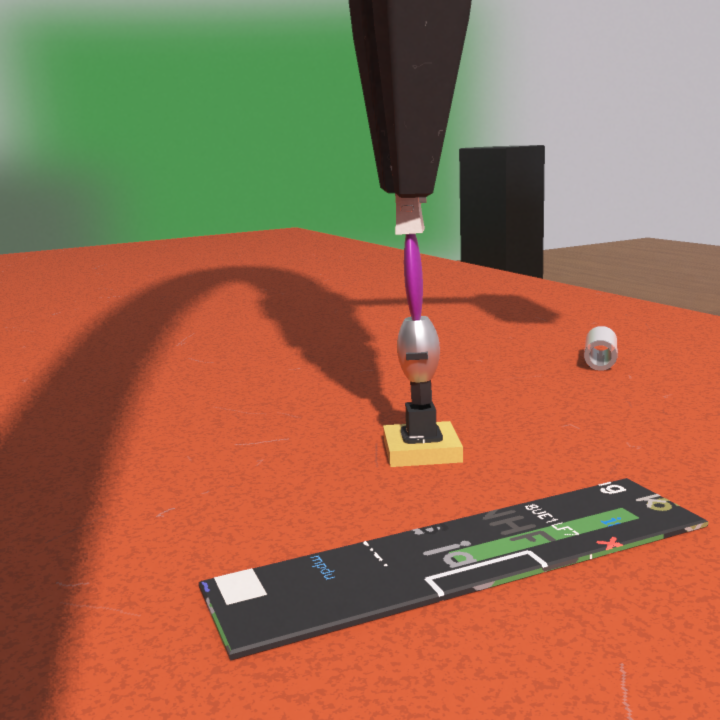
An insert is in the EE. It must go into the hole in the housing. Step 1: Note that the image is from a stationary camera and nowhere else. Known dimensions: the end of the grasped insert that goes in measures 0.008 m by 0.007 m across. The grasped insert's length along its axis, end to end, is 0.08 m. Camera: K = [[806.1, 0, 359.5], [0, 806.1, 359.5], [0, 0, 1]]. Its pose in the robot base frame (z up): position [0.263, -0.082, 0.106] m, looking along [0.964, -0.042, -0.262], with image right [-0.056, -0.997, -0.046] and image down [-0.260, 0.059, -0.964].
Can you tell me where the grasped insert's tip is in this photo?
(422, 401)
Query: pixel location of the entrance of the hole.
(420, 406)
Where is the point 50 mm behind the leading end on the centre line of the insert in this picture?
(412, 257)
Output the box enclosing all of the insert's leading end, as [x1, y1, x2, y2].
[412, 398, 431, 405]
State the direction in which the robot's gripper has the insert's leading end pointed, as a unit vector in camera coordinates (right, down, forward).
[0.08, 0.97, 0.24]
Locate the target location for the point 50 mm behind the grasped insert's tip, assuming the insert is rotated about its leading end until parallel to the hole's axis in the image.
(418, 257)
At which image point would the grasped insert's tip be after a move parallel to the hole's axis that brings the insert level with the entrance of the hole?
(422, 405)
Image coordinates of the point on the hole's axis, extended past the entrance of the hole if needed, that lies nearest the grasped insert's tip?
(420, 403)
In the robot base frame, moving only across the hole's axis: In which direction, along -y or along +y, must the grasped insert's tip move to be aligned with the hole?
+y
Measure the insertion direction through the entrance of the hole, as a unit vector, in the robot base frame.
[0.00, 0.00, -1.00]
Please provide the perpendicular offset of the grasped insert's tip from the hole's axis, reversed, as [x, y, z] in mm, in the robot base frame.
[-1.2, 0.7, 0.0]
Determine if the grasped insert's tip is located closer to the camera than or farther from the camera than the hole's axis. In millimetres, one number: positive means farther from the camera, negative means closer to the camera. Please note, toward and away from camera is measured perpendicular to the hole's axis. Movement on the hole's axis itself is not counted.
1.3
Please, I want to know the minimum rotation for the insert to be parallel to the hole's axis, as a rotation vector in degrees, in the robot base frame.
[2, -1, 0]
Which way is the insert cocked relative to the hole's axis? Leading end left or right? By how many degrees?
Right, 2°
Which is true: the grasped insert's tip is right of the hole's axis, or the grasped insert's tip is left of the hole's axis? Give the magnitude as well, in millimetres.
Right, 0.6 mm
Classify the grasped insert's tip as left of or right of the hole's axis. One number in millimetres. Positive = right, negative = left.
0.6
